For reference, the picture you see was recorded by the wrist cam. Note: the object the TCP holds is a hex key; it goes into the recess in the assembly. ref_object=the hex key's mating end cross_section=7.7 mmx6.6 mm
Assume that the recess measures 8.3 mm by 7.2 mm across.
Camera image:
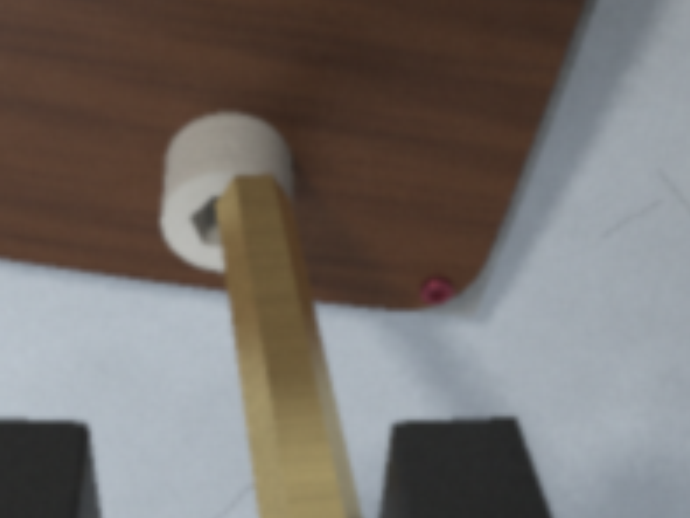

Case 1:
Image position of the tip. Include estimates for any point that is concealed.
(252, 198)
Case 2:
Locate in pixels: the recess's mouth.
(227, 223)
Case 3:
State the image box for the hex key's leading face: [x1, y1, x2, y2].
[222, 175, 282, 222]
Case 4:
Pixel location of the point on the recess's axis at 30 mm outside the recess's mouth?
(224, 444)
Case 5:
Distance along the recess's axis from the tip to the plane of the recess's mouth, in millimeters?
1.6 mm
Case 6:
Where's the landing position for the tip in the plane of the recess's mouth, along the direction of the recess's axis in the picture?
(252, 188)
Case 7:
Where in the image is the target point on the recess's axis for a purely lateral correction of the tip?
(227, 233)
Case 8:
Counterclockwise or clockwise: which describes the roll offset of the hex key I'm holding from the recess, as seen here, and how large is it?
Counterclockwise, 10°.
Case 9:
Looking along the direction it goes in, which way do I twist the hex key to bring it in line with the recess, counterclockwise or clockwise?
Twist it 10° clockwise.
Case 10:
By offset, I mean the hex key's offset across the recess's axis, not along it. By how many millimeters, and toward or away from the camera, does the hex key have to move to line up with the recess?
4.8 mm away from the camera.
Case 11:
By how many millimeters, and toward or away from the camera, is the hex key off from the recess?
4.8 mm toward the camera.
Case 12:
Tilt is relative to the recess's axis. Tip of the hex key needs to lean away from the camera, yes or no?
No
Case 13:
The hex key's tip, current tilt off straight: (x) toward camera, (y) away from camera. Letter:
y
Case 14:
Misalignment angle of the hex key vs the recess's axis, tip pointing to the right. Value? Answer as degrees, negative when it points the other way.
-5
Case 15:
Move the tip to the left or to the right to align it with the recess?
Left
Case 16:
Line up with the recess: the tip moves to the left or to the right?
Left
